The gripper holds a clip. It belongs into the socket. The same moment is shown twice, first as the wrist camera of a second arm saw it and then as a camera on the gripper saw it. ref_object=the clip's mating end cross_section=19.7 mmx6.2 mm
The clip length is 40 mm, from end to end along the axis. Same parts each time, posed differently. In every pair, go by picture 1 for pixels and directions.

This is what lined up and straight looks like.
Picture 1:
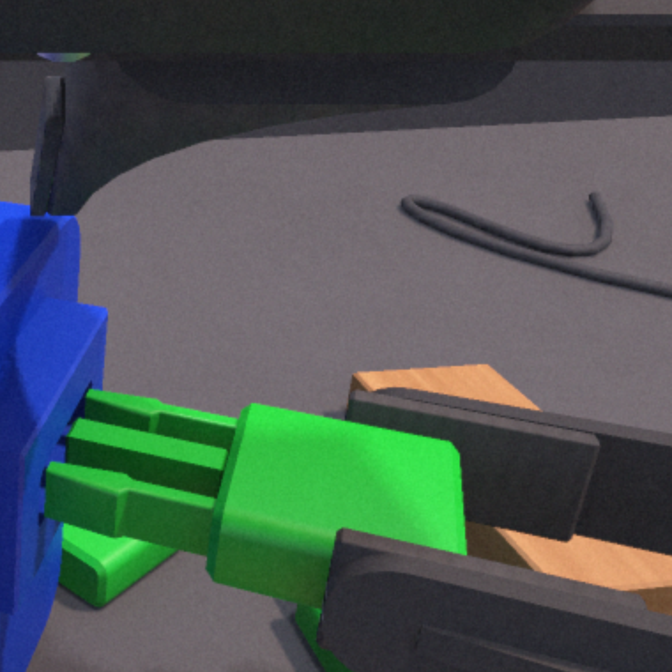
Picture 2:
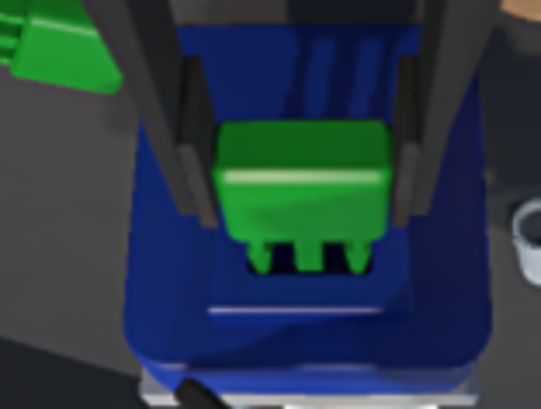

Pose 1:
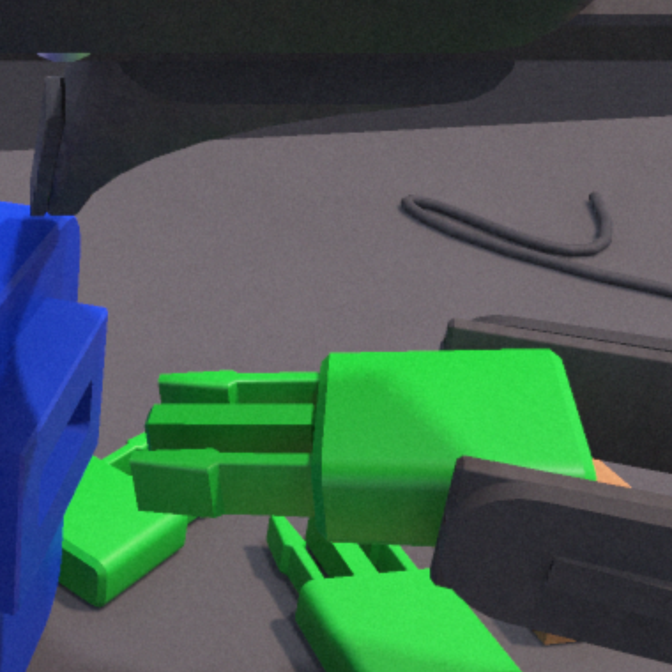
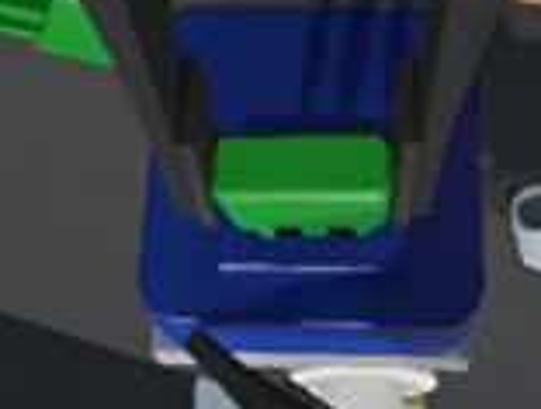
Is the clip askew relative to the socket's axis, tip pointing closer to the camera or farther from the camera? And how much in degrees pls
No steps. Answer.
farther, 6°
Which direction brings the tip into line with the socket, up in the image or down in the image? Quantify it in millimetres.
down, 3 mm
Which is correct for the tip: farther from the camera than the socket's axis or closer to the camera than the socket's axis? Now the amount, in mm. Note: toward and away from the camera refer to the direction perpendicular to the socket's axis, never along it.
closer, 3 mm
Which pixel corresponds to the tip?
(150, 438)
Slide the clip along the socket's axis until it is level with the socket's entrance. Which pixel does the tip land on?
(67, 421)
